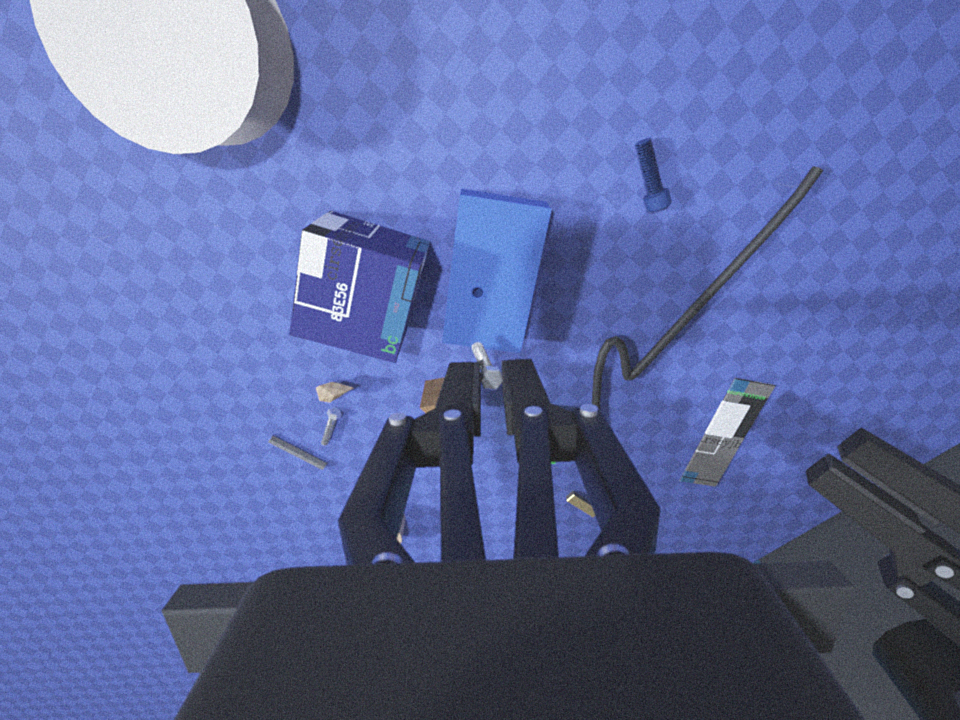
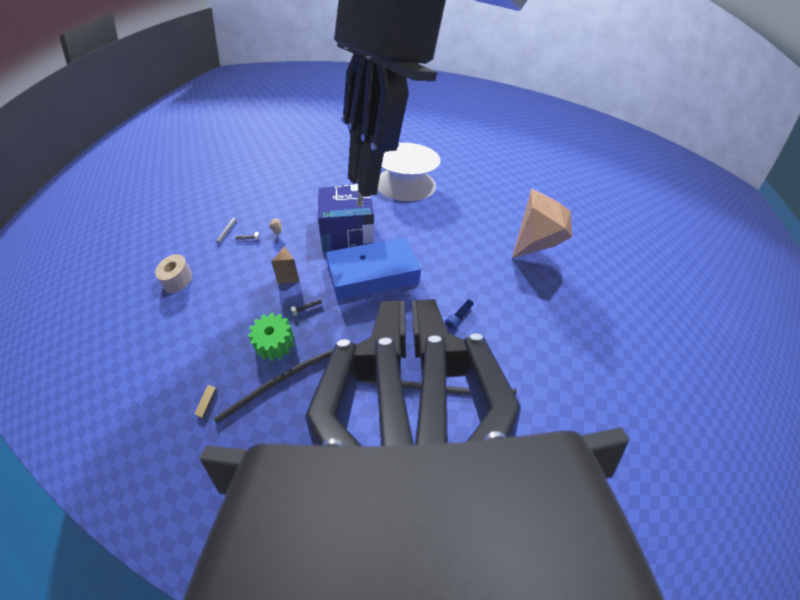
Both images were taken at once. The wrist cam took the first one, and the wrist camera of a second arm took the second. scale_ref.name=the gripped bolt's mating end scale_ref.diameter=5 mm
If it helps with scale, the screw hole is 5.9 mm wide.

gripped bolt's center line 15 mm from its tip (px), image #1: x=484, y=363

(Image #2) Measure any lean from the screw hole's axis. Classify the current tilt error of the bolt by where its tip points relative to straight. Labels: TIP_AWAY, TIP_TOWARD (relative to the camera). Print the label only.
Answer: TIP_AWAY

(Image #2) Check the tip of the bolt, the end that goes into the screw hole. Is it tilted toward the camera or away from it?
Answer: Away from it
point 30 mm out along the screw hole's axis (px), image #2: x=361, y=232
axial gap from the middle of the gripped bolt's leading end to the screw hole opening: 61 mm

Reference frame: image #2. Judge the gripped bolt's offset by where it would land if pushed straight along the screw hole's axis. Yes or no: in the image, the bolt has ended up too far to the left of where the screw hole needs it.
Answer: Yes

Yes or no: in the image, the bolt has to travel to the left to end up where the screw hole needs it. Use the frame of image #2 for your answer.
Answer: No

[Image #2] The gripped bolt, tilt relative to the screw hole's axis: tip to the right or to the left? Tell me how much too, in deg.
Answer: 5° left

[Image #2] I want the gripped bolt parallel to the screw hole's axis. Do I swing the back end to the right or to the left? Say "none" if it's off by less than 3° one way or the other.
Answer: left
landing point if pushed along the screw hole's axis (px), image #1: x=477, y=295
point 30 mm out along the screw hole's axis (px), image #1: x=477, y=315
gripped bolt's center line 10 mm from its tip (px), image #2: x=360, y=196

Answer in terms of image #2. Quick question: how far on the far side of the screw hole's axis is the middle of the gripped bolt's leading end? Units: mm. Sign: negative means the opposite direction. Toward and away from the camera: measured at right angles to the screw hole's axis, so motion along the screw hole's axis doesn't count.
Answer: -1
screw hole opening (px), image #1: x=477, y=293
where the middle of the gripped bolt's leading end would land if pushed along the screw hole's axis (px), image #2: x=361, y=257
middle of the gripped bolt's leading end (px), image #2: x=359, y=205
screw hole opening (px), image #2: x=362, y=256
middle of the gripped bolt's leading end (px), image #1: x=477, y=347

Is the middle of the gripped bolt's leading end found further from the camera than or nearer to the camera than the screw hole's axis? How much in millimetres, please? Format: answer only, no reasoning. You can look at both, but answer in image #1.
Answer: 1 mm further

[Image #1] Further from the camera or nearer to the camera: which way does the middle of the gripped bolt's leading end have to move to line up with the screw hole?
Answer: nearer
